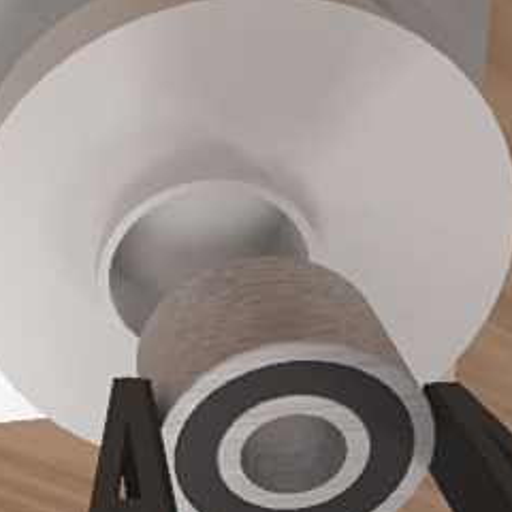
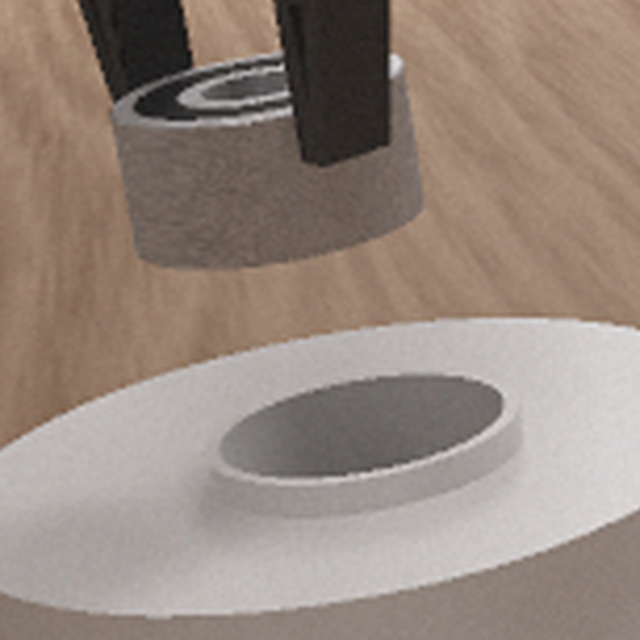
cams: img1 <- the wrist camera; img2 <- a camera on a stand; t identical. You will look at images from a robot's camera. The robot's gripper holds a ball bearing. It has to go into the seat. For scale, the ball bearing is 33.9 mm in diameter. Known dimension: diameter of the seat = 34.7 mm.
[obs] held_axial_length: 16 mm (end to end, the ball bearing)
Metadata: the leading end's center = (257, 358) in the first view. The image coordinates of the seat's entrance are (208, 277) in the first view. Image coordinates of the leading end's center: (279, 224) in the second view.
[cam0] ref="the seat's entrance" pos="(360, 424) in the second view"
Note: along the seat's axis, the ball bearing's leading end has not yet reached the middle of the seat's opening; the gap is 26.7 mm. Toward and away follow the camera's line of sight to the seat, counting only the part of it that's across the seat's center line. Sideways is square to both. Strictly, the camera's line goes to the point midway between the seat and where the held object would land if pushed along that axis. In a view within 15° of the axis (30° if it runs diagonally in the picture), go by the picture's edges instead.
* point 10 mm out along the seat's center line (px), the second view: (347, 345)
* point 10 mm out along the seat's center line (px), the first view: (222, 314)
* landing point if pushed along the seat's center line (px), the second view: (318, 439)
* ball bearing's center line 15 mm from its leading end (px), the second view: (258, 97)
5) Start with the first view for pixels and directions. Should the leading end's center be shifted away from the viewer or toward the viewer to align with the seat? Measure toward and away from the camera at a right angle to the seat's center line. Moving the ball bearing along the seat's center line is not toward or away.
away
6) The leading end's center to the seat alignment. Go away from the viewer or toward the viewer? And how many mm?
away, 5.2 mm
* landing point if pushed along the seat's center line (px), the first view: (215, 248)
